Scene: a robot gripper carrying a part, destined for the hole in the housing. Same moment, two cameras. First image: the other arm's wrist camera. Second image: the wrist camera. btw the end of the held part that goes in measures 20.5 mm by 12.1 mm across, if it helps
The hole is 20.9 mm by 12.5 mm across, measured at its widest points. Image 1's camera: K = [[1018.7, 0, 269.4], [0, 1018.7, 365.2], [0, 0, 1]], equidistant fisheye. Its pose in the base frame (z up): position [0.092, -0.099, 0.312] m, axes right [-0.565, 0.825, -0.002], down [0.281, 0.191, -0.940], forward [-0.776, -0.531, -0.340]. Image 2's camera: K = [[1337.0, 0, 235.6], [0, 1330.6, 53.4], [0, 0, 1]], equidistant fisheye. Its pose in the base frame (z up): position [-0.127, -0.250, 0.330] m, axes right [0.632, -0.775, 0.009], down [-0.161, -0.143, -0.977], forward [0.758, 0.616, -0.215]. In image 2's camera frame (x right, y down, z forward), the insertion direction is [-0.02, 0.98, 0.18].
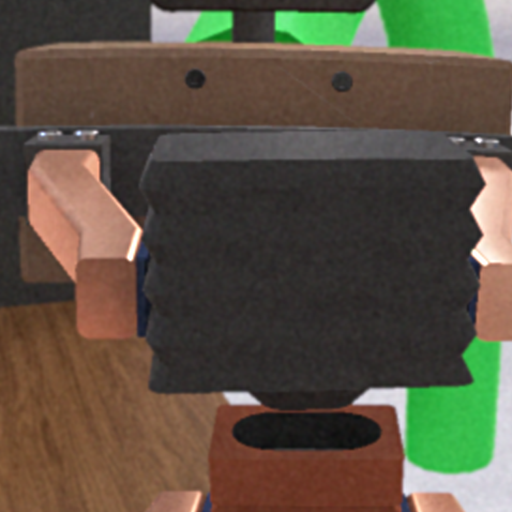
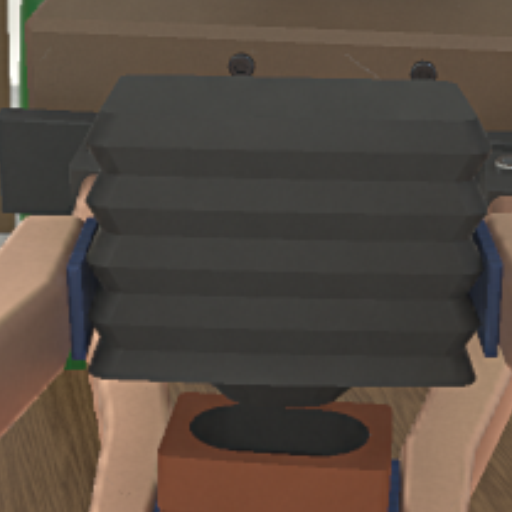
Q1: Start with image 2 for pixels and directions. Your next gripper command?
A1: Twist the part 5° clockwise, as seen from its back end. Then slide it straight in.
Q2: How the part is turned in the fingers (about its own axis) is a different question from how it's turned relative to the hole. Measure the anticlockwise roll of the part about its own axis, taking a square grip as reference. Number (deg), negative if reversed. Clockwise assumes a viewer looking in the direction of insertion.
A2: 0
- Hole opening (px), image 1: (306, 430)
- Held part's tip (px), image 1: (306, 398)
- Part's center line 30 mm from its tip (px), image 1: (308, 181)
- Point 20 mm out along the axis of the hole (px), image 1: (307, 292)
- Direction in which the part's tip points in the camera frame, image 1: [0.00, 0.93, 0.38]
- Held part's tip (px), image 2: (281, 392)
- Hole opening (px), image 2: (279, 429)
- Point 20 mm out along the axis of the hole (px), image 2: (285, 268)
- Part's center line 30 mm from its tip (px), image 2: (287, 139)
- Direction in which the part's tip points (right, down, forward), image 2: [-0.02, 0.98, 0.18]
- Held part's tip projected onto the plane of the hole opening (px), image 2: (279, 429)
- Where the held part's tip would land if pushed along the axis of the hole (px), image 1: (306, 430)
